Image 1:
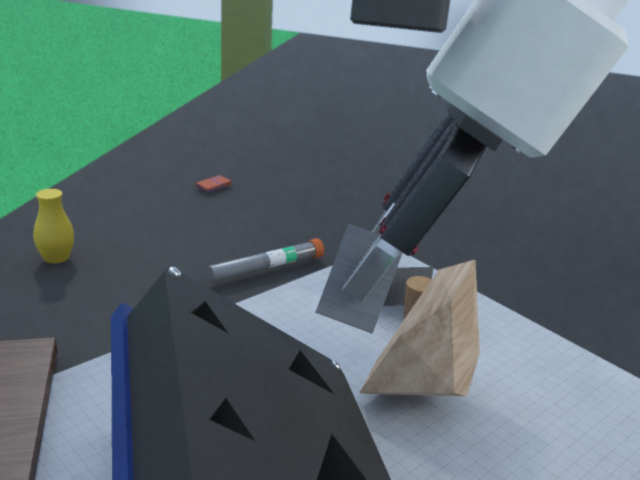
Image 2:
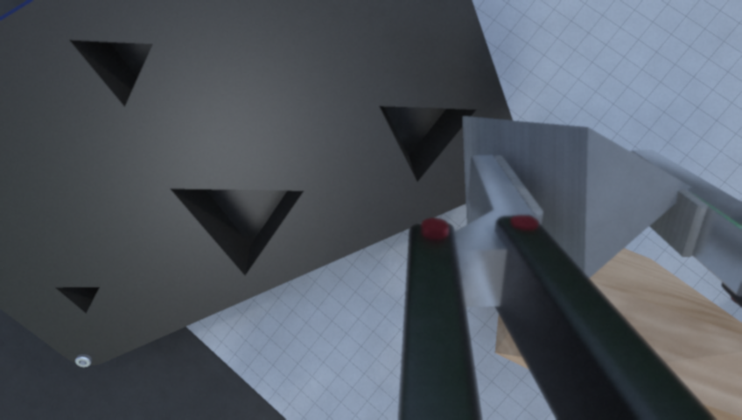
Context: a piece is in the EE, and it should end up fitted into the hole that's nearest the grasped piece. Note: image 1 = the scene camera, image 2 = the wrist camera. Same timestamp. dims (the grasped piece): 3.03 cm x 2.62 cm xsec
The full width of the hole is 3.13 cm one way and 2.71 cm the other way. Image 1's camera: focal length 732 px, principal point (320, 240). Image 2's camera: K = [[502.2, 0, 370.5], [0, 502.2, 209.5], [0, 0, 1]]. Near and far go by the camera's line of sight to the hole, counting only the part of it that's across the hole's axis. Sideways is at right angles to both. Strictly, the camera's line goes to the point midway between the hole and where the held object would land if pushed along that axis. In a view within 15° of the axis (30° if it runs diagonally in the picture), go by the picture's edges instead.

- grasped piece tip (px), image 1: (342, 321)
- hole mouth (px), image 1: (308, 371)
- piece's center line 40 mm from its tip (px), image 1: (370, 246)
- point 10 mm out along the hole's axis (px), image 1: (321, 356)
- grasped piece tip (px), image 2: (492, 167)
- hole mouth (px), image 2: (424, 134)
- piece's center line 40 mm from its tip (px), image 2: (596, 194)
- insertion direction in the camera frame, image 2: [-0.09, -0.56, 0.83]
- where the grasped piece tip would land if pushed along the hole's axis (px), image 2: (468, 127)
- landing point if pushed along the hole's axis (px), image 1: (308, 358)

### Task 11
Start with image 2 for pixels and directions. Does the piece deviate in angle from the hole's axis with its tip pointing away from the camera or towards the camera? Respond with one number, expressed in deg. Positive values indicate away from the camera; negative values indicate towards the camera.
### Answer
12

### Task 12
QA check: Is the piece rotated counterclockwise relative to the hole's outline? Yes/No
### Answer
No

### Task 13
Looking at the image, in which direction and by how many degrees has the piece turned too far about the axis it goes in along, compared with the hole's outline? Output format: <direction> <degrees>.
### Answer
clockwise 25

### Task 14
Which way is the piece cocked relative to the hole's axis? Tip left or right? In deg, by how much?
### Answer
left, 21°

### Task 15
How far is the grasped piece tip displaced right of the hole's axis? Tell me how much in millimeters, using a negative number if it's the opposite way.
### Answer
13.4

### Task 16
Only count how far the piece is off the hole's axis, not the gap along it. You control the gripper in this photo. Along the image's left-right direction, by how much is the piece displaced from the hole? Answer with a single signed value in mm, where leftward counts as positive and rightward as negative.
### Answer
-13.4 mm
